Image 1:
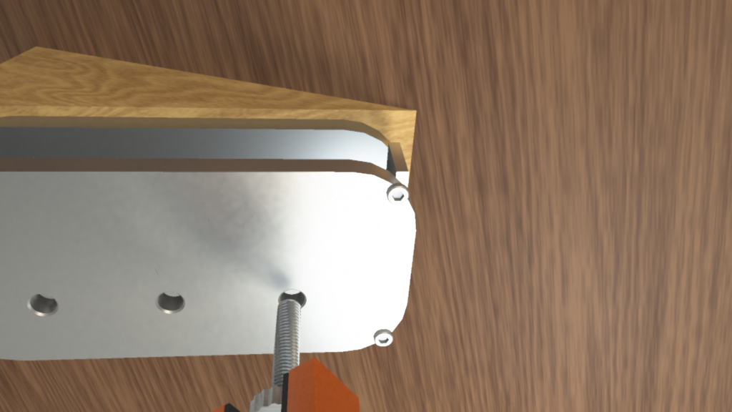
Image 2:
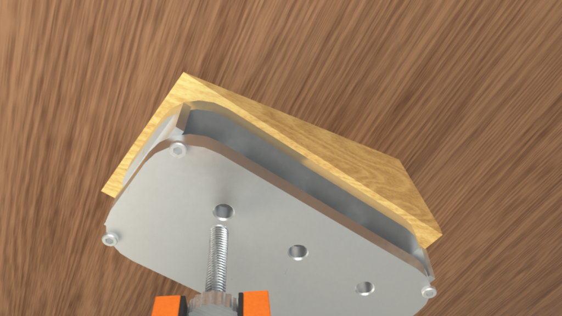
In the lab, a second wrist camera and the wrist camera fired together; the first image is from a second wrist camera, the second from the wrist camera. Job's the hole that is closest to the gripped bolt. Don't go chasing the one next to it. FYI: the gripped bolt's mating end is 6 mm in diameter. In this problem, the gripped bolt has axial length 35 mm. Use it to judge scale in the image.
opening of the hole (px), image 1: (292, 300)
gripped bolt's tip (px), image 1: (289, 307)
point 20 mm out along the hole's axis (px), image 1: (293, 356)
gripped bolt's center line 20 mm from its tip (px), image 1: (285, 369)
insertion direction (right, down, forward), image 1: [-0.10, -0.54, 0.83]
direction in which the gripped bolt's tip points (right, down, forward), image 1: [-0.05, -0.57, 0.82]
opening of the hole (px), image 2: (223, 212)
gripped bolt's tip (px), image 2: (219, 230)
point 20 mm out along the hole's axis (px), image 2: (217, 256)
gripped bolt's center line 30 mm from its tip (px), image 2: (214, 305)
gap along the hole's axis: 6.0 mm
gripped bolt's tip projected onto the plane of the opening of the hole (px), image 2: (221, 218)
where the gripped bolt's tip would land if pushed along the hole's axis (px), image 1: (289, 291)
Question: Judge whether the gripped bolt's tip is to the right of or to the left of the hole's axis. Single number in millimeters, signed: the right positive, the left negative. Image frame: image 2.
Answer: -0.5
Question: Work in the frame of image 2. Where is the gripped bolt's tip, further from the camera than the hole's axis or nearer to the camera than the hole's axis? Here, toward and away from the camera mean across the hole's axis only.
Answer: further
